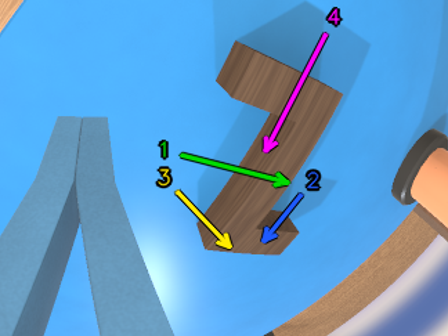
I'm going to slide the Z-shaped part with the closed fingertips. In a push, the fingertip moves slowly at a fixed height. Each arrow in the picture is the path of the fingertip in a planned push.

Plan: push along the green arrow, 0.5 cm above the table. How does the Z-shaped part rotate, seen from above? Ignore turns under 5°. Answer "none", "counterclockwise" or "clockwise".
counterclockwise

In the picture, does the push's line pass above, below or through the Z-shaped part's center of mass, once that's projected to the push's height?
Below it

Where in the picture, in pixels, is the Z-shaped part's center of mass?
(266, 170)

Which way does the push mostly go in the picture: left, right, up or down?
right

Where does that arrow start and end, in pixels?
From (182, 155) to (287, 182)
